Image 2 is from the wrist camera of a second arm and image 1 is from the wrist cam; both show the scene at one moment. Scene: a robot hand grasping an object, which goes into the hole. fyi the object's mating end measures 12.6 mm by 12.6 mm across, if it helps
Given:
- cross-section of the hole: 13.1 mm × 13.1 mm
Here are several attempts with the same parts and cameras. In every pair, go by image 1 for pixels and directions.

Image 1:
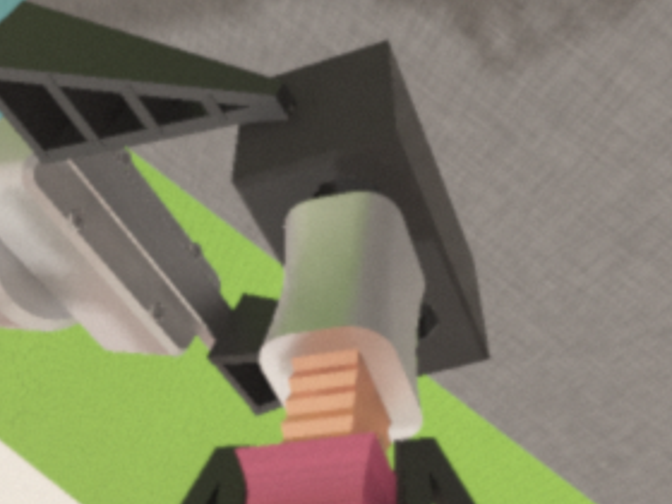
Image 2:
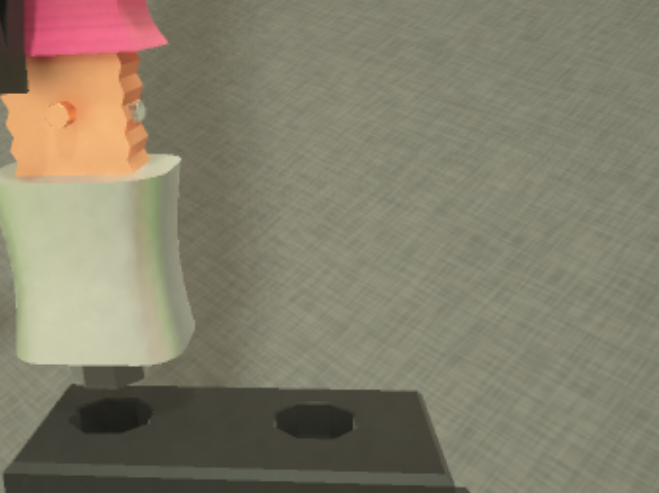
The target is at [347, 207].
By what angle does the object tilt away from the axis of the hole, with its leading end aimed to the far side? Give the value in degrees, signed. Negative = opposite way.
0
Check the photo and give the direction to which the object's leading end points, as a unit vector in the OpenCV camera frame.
[0.05, -0.65, 0.75]

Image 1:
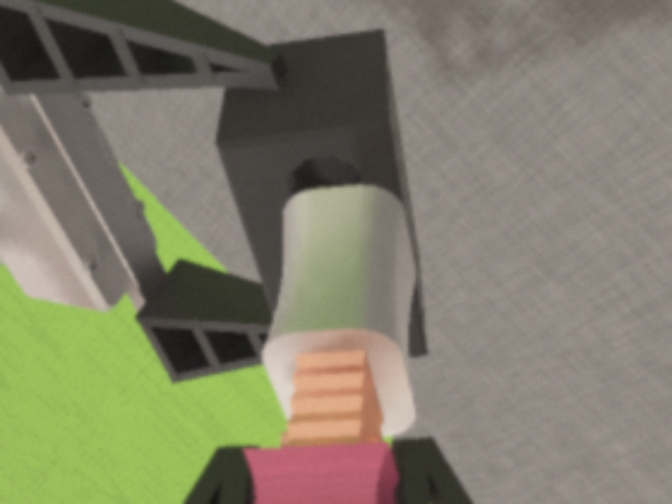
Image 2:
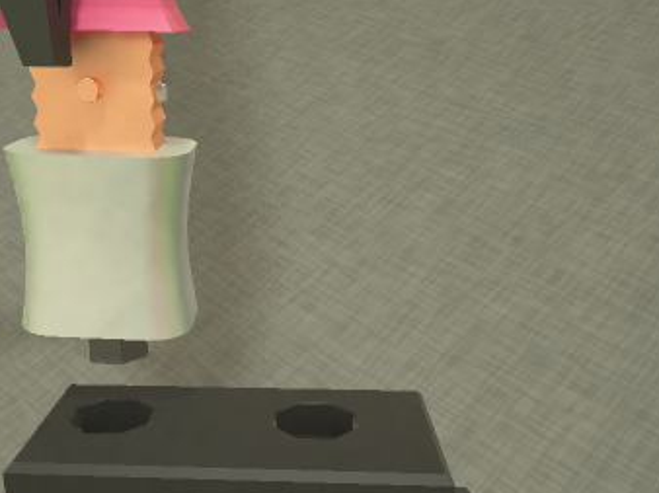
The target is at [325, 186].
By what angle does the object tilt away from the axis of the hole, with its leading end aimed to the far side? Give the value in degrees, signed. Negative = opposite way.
-3
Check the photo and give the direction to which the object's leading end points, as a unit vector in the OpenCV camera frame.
[0.04, -0.70, 0.72]

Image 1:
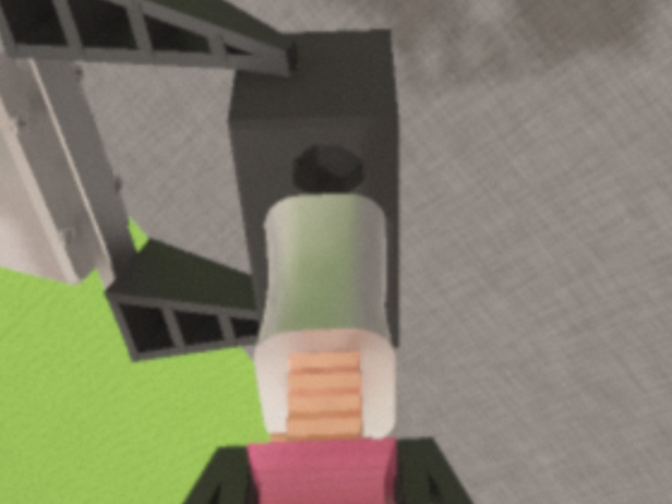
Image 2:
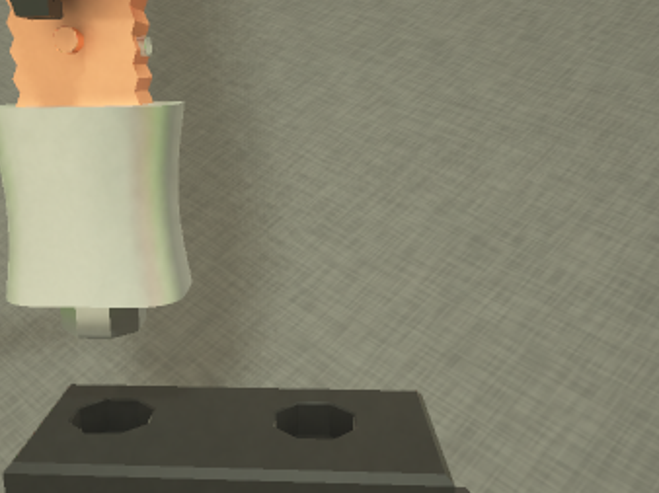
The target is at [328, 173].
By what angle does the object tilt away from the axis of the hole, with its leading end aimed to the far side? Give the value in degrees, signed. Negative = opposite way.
0
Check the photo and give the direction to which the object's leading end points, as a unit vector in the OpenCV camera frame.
[-0.03, -0.65, 0.76]

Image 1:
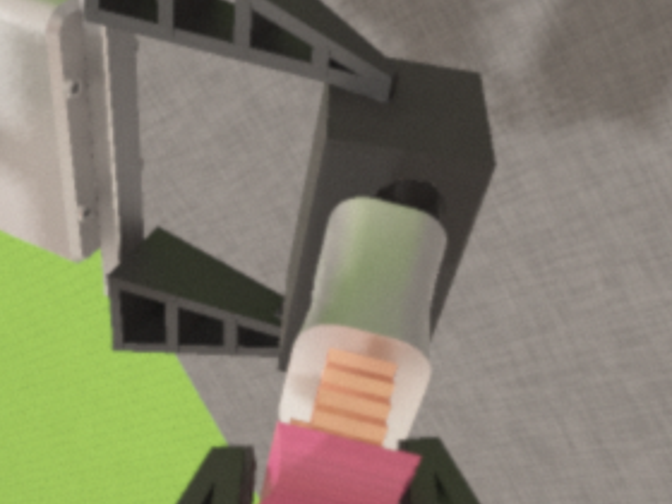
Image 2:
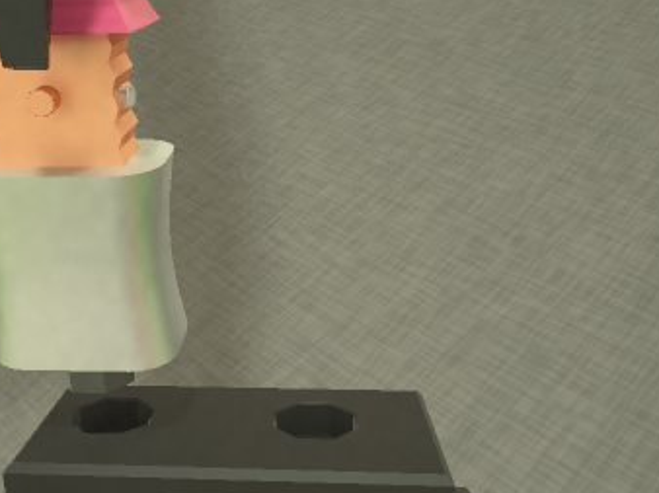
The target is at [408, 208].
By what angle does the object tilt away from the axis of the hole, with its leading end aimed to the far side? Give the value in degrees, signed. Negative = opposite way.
2
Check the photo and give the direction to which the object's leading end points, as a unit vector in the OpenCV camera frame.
[0.14, -0.62, 0.77]

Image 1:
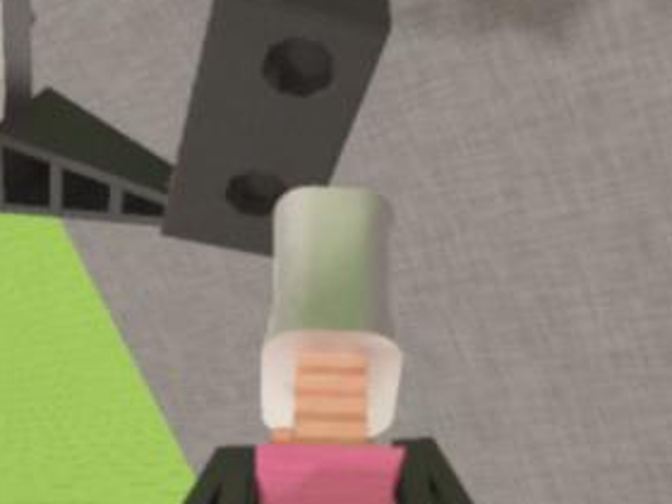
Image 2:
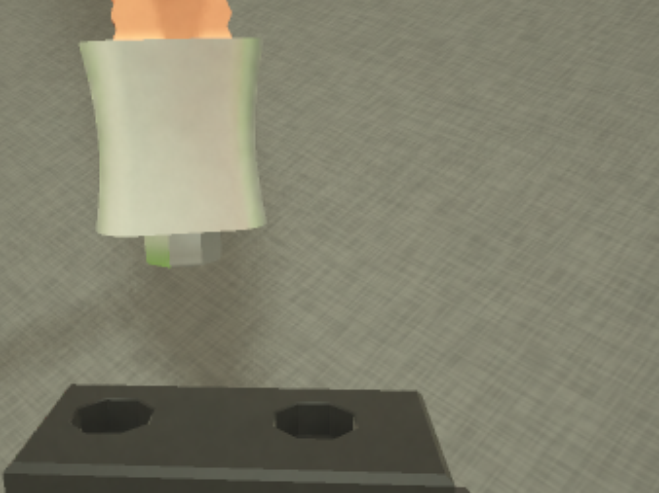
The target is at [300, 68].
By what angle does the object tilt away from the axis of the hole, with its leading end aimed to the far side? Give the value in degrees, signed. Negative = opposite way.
1
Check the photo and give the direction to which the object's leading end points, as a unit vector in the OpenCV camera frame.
[-0.01, -0.70, 0.72]

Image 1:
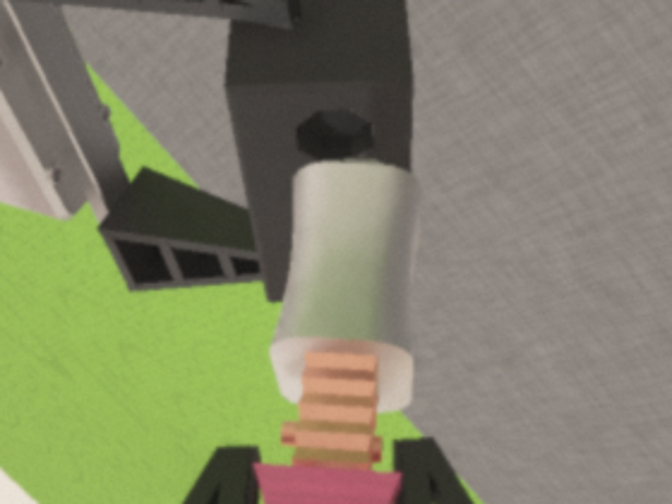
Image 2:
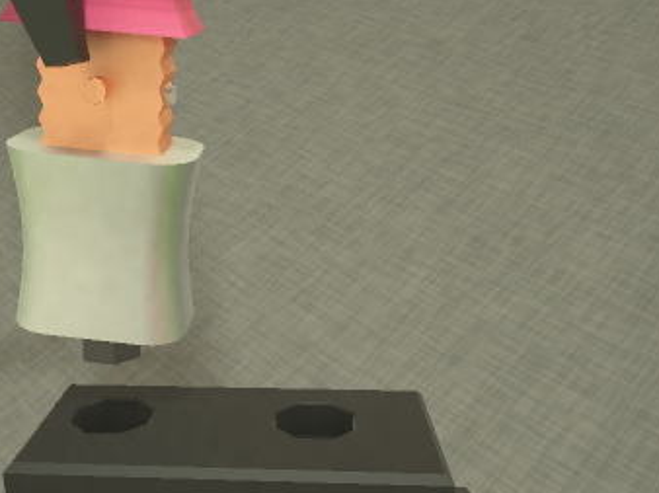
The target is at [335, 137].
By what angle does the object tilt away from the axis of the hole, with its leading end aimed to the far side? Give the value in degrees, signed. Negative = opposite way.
-6
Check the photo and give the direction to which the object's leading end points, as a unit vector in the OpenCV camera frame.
[0.07, -0.84, 0.54]
